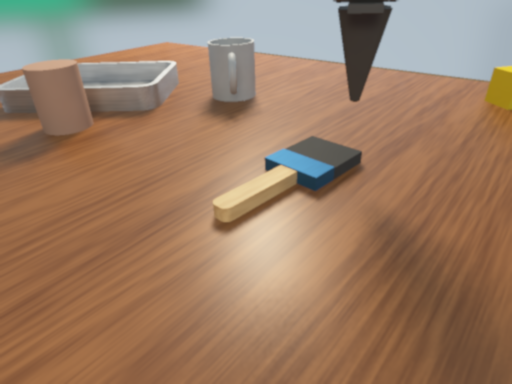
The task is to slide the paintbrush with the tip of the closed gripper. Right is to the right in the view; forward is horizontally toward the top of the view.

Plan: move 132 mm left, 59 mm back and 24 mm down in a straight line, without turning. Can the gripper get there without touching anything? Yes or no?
Yes
